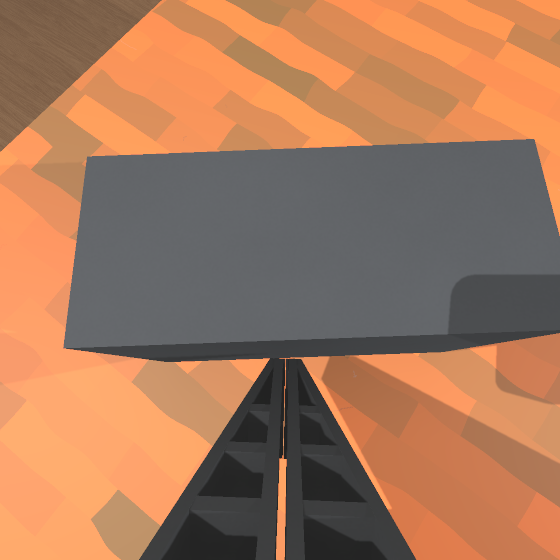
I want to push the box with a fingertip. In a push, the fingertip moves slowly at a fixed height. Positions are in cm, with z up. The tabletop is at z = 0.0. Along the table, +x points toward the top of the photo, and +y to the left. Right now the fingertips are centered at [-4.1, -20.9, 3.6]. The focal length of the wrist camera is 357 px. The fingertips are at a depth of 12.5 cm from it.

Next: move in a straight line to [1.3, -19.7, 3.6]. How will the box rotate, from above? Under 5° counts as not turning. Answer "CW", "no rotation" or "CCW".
CW

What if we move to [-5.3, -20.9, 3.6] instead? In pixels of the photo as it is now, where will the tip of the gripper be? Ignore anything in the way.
[285, 410]

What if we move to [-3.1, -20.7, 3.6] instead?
[280, 343]

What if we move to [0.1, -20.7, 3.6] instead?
[281, 260]

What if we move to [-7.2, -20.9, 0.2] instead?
[285, 451]

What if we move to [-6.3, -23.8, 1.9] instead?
[362, 433]

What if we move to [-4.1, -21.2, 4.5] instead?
[295, 372]
